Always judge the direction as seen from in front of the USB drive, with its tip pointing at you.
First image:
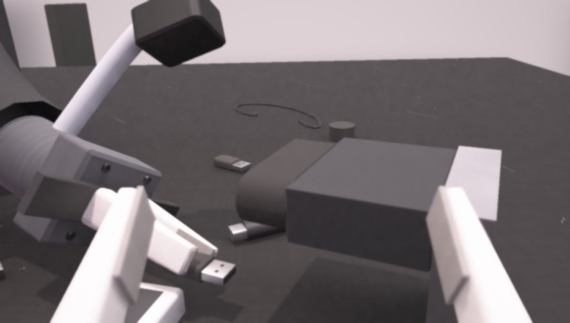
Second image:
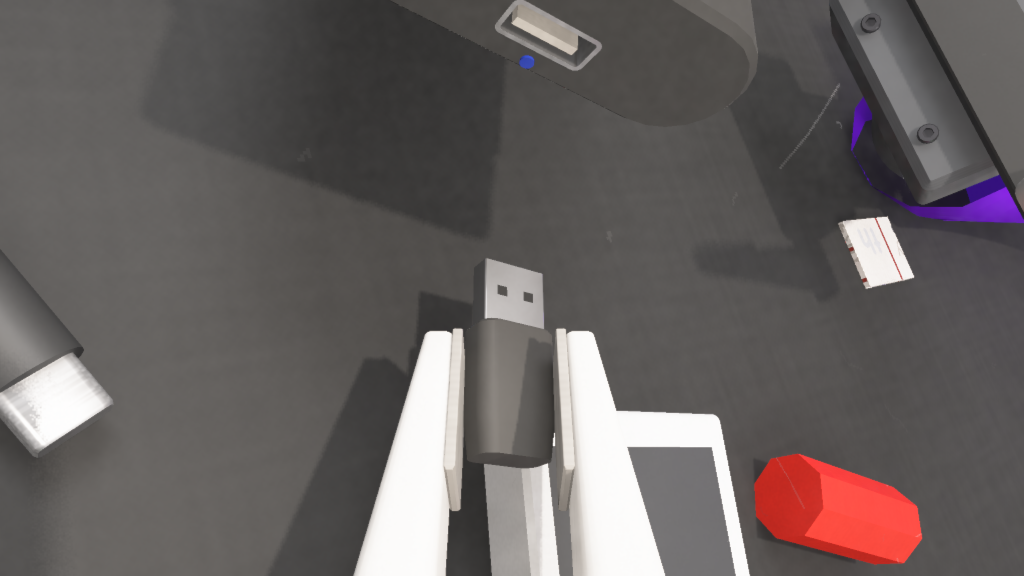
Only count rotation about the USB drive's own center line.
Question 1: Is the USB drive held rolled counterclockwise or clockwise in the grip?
Counterclockwise
